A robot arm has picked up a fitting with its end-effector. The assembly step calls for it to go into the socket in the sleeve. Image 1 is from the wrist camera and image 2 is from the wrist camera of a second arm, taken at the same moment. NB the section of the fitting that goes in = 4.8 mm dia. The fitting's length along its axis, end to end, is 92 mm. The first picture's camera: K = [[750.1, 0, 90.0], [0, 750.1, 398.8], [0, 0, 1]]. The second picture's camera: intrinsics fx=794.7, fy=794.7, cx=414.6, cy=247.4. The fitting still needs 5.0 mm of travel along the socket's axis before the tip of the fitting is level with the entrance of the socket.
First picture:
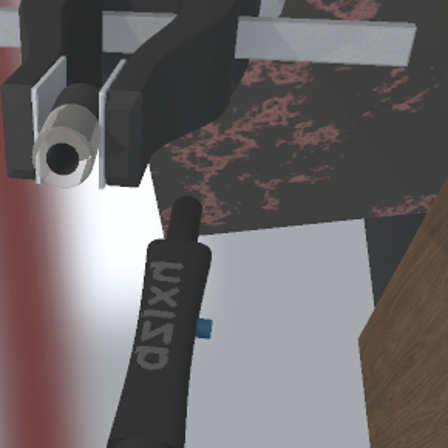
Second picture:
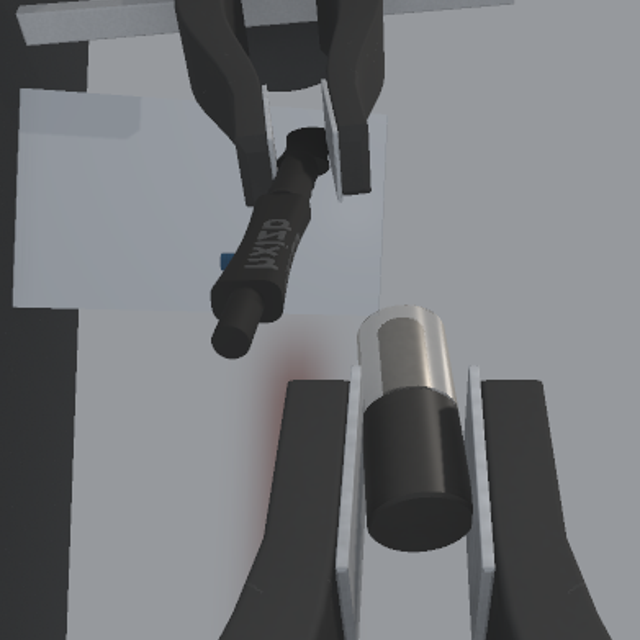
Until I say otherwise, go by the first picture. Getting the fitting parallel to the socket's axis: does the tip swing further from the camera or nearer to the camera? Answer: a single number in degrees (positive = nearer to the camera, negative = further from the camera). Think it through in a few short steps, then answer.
If it were straight, the fitting would be seen about 24° from end-on
It's seen about 42° from end-on
Its back end leans 42 - 24 = 18° further from the camera, so its tip points nearer to the camera
Final answer: -18

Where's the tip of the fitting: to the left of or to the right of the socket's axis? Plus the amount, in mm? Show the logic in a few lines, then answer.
Tip at (187, 207), socket at (62, 159)
Gap along the axis ≈ 5.0 mm
Pushed straight in, it lands at (187, 194)
Its miss has a component of 129.9 px to the right
Scale that way ≈ 6.21 px/mm
Offset = 129.9 / 6.21 = 20.9 mm
Final answer: Right, 20.9 mm

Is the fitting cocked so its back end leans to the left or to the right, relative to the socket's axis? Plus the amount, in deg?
Left, 1 degree

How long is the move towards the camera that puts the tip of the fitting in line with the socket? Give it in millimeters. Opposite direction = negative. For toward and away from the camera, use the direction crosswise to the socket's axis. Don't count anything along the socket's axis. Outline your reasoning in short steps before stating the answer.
The first picture: tip at (187, 207), socket at (62, 159)
The second picture: tip at (230, 343), socket at (400, 333)
Let g be the gap along the axis, d the offset away from the first picture's camera, and s the offset to the right in the first picture
s ≈ 20.9 mm
In the first picture it looks -1.0 mm out along the axis: 0.38 g + 0.9 d - 0.2 s = -1.0
In the second picture it looks 1.2 mm out along the axis: 0.73 g - 0.68 d - 0.08 s = 1.2
Solving: g = 5.2 mm, d = 1.3 mm
Final answer: 1.3
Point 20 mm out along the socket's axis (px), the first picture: (41, 212)
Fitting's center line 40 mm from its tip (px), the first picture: (150, 420)
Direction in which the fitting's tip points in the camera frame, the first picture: [0.19, -0.82, 0.54]
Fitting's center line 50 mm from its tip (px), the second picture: (286, 201)
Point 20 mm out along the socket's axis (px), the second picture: (388, 223)
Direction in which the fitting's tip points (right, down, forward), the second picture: [0.01, 0.40, -0.92]
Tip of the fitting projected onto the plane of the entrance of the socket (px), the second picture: (227, 375)

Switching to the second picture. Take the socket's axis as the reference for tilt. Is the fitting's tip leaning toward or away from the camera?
It's leaning toward the camera.

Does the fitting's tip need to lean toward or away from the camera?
It needs to lean away from the camera.
